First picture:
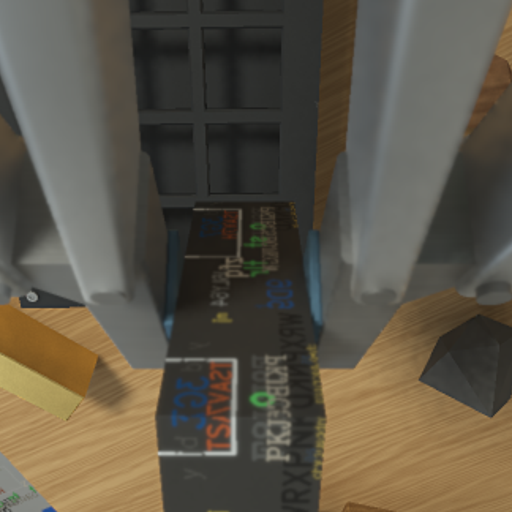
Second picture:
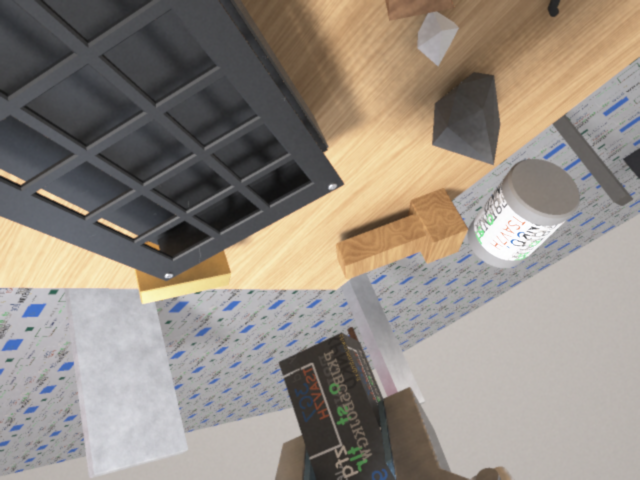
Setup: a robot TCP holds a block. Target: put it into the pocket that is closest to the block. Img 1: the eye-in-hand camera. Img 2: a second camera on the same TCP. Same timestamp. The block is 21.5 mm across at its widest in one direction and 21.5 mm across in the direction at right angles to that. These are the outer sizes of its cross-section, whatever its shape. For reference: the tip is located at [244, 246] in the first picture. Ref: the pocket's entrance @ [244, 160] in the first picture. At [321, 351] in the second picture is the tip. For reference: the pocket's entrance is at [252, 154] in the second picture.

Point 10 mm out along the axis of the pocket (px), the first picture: [244, 170]
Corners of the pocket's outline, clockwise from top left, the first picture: [207, 125], [280, 124], [278, 194], [209, 195]
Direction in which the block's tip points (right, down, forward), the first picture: [0.01, -0.54, 0.84]
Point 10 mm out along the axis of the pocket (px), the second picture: [259, 173]
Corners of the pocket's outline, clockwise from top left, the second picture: [212, 155], [264, 124], [289, 154], [241, 181]
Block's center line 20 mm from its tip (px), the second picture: [344, 414]
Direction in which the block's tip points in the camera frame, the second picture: [-0.34, -0.83, 0.43]
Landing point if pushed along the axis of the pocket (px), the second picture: [242, 144]
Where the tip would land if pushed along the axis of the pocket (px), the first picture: [244, 136]
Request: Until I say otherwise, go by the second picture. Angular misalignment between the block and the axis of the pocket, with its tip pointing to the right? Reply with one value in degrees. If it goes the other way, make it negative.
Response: 0
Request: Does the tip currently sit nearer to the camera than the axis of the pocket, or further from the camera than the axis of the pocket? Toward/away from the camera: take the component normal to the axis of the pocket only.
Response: Nearer
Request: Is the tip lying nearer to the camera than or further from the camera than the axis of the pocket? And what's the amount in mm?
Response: 8 mm nearer
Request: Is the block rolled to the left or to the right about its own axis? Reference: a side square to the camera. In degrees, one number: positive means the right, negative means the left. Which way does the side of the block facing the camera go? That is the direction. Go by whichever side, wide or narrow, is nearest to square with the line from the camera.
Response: -15
